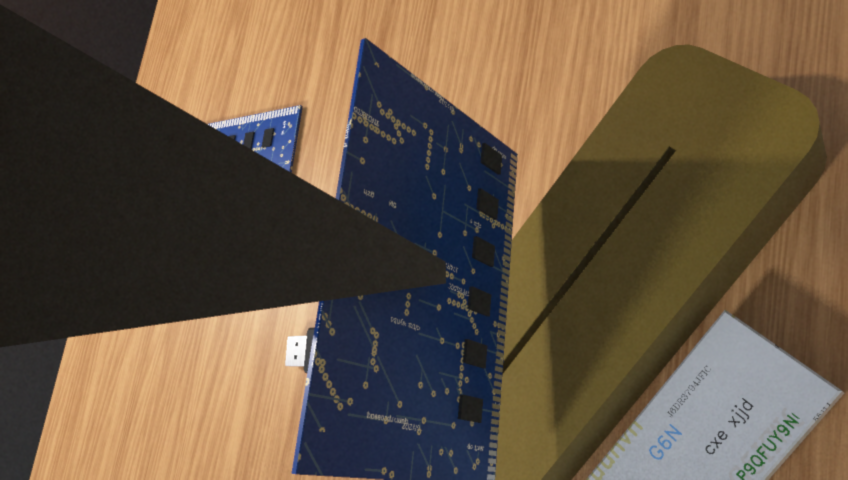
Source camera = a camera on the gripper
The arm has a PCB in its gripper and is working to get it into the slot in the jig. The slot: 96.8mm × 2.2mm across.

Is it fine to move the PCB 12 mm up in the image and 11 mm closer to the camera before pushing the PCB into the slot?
No. Swing the PCB's back end 6° closer to the camera, pivoting on its leading end. Roll it 40° clockwise, as seen from its back end. Then make that move, and push it straight in.

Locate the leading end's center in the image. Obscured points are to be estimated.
[505, 307]

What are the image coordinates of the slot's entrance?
[564, 287]

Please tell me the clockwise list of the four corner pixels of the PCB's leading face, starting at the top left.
[513, 162], [517, 161], [495, 476], [490, 475]

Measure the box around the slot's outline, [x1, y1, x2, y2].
[467, 152, 671, 413]

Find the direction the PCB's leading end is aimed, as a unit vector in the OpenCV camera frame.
[0.62, 0.30, 0.72]

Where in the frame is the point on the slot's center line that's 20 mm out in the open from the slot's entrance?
[535, 273]

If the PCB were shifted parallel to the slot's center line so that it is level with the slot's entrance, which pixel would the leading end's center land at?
[518, 312]
